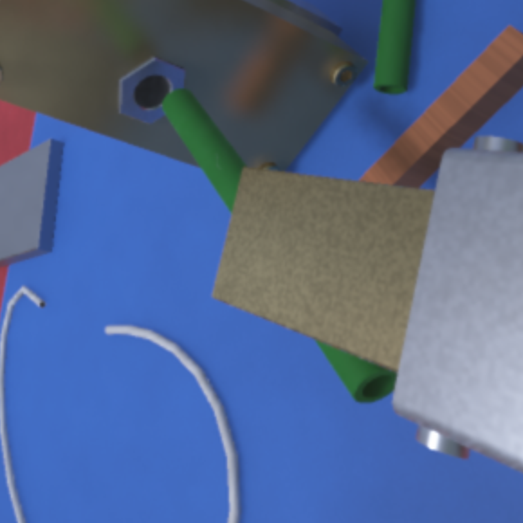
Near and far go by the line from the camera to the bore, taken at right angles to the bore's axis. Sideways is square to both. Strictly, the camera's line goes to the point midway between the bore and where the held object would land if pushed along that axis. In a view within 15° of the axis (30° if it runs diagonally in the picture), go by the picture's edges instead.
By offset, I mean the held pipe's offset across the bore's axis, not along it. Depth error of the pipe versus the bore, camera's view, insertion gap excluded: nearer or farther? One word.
nearer

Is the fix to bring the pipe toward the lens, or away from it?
Away from the lens, 1.7 mm.

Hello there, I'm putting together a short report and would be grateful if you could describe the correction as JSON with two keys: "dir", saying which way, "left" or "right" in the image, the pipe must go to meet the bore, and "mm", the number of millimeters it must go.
{"dir": "left", "mm": 3.5}

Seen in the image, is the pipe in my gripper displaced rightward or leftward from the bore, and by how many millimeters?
Rightward, 3.5 mm

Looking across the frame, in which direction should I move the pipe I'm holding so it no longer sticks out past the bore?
To the left.
